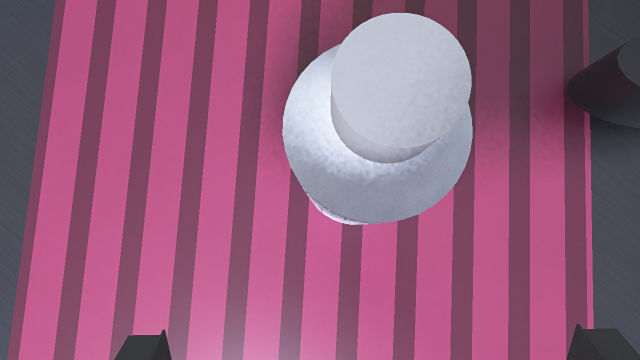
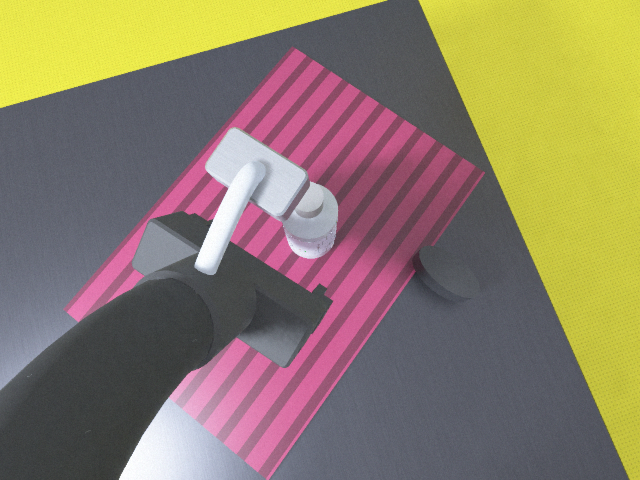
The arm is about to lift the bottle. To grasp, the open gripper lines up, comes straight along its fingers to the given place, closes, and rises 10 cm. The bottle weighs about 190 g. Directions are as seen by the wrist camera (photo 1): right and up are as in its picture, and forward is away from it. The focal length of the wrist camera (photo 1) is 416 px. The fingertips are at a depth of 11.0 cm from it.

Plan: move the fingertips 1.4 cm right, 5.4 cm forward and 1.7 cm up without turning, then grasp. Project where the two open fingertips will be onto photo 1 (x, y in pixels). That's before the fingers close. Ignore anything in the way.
(255, 255) and (521, 251)

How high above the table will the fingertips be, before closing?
4.9 cm

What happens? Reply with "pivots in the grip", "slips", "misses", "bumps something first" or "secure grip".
misses

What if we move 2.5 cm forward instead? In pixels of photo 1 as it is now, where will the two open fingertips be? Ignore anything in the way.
(198, 324) and (522, 320)
